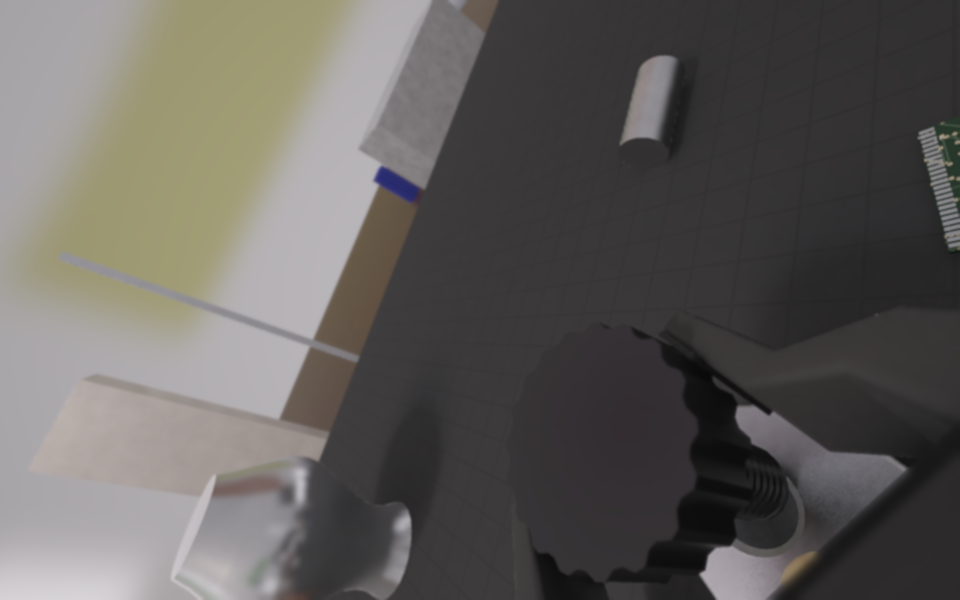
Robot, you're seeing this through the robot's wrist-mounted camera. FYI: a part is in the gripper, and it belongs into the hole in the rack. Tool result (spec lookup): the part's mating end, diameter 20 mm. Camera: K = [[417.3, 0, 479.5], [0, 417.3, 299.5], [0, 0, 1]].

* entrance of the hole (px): (750, 504)
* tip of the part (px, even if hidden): (748, 481)
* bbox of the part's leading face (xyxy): [715, 446, 786, 518]
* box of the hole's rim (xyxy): [712, 465, 794, 548]
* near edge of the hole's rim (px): (794, 521)
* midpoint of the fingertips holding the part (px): (623, 437)
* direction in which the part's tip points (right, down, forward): [0.81, 0.34, 0.47]
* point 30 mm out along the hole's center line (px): (689, 484)
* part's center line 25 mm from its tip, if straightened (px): (699, 462)
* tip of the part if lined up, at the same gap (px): (745, 503)
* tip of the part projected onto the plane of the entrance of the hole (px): (754, 483)
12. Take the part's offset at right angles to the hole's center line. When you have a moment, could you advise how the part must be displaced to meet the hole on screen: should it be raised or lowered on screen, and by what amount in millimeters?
Lowered, 5.7 mm
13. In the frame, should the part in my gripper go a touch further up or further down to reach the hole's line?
down
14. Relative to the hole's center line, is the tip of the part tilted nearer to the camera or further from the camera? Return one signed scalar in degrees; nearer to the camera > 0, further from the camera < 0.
0.9
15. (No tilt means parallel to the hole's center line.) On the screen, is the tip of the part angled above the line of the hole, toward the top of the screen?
Yes
